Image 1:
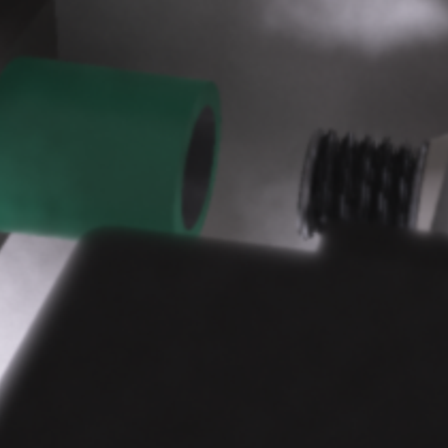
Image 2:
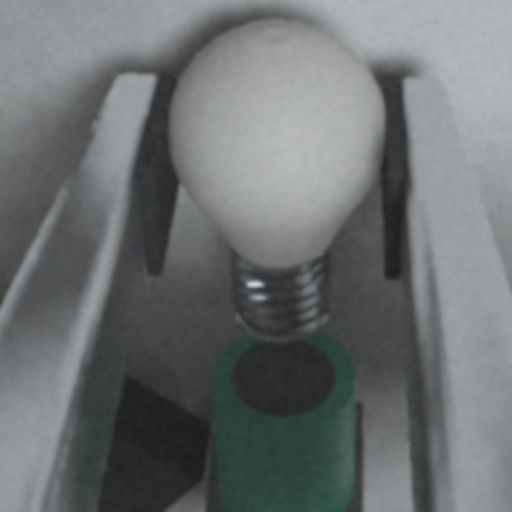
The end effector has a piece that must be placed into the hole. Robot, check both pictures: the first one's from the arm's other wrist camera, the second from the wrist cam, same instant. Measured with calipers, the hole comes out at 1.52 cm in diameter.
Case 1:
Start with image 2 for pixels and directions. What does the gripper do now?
It's lined up and straight, so guide it straight in.
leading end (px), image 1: [308, 182]
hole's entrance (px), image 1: [199, 167]
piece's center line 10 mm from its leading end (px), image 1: [390, 193]
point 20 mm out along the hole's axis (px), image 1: [364, 189]
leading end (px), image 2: [282, 309]
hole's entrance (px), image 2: [283, 375]
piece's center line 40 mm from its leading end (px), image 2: [275, 68]
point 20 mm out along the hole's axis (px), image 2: [281, 271]
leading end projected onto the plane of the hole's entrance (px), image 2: [283, 376]
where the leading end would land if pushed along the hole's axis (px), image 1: [198, 168]
